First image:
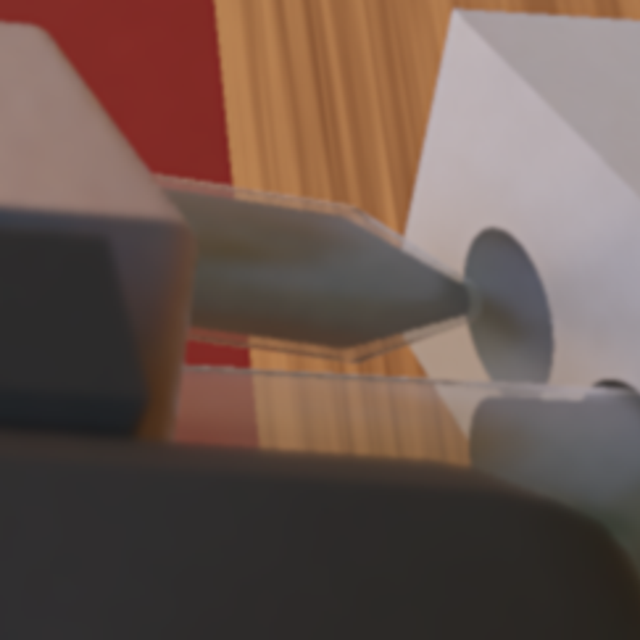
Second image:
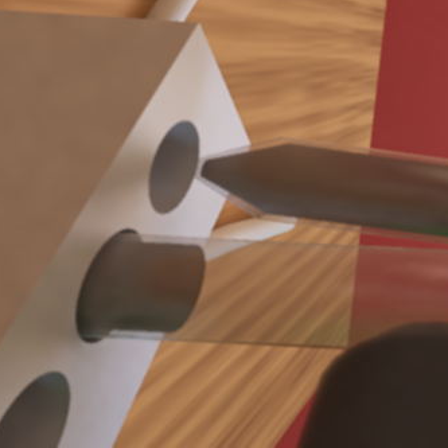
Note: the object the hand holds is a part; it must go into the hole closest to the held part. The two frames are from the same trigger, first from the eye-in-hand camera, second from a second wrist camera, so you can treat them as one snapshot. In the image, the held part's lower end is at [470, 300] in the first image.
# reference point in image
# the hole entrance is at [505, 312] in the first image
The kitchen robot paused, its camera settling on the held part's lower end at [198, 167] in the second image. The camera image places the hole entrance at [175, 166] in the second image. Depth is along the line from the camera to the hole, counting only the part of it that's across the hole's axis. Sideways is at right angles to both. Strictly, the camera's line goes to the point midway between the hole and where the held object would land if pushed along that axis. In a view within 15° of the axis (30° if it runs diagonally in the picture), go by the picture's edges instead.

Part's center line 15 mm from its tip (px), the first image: [280, 272]
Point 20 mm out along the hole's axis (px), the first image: [242, 298]
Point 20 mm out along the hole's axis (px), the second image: [328, 174]
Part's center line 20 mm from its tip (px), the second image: [350, 187]
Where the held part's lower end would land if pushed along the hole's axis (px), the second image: [178, 166]
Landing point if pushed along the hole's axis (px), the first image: [504, 302]

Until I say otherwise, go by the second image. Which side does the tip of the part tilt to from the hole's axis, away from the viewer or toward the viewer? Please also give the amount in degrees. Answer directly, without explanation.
5 degrees toward

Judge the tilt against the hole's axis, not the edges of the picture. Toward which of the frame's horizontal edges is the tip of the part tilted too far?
Toward the top edge

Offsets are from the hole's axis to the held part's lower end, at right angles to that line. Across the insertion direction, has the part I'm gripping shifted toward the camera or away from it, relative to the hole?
It has shifted away from the camera.

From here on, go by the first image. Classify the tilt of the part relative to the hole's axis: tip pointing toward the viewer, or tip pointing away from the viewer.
Away

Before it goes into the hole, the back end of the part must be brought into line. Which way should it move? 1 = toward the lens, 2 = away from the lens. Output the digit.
2
